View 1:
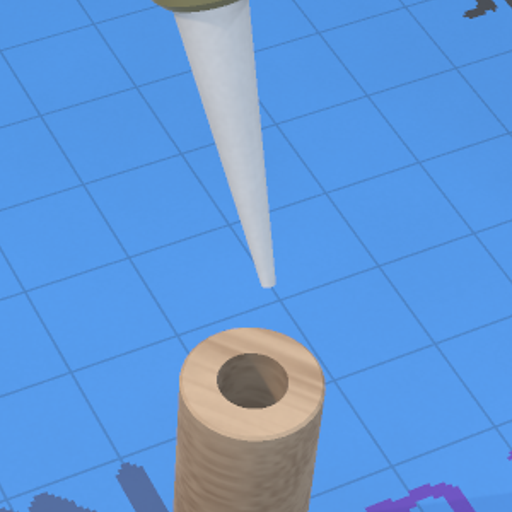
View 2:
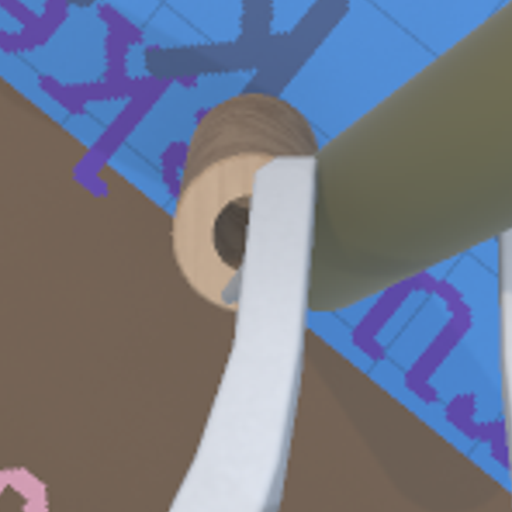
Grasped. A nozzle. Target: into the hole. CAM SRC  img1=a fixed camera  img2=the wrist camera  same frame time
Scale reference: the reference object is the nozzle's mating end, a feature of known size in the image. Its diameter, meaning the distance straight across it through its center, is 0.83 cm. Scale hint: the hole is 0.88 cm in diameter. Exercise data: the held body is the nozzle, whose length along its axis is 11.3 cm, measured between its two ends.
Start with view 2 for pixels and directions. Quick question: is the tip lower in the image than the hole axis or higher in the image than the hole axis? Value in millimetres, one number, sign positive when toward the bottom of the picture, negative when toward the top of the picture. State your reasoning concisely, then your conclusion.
Tip at (229, 295), hole at (252, 234)
Gap along the axis ≈ 20.5 mm
Pushed straight in, it lands at (232, 248)
Its miss has a component of 14.1 px toward the bottom of the picture
Scale that way ≈ 8.94 px/mm
Offset = 14.1 / 8.94 = 1.6 mm
Final answer: 1.6

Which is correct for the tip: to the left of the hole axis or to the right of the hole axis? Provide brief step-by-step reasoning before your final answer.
Tip at (229, 295), hole at (252, 234)
Gap along the axis ≈ 20.5 mm
Pushed straight in, it lands at (232, 248)
Its miss has a component of 19.7 px left
Scale that way ≈ 8.93 px/mm
Offset = 19.7 / 8.93 = 2.2 mm
Final answer: Left

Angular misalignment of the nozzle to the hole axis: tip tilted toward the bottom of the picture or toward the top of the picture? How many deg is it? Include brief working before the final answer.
Tip at (229, 295)
50 mm back along its center line: (371, 207)
If it were straight, that would be at (217, 466)
The difference has a component of 238.2 px toward the top of the picture
At about 13.11 px/mm, that's 238.2 / 13.11 = 18.2 mm
Its back end leans asin(18.2 / 50) = 21° that way, so its tip points toward the bottom of the picture
Final answer: Down, 21°
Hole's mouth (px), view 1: (252, 380)
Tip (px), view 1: (268, 284)
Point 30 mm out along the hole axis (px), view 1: (269, 208)
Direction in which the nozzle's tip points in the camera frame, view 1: [0.19, 0.85, 0.48]
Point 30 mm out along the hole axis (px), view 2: (250, 304)
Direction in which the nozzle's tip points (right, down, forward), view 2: [-0.30, 0.38, 0.88]
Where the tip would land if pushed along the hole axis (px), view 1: (257, 397)

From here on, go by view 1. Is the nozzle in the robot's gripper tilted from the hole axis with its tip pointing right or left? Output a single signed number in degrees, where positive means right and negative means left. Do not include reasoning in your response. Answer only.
15
